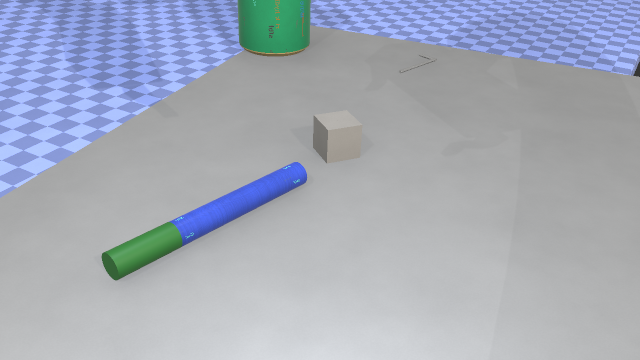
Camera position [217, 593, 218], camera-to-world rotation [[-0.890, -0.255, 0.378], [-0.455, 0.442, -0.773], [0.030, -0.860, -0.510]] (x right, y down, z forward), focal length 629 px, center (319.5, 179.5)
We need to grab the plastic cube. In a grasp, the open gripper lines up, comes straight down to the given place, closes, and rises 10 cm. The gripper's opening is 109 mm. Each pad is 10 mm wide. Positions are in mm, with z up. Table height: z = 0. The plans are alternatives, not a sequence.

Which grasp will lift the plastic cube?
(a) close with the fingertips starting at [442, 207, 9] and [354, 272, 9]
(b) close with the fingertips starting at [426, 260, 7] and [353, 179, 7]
(b)
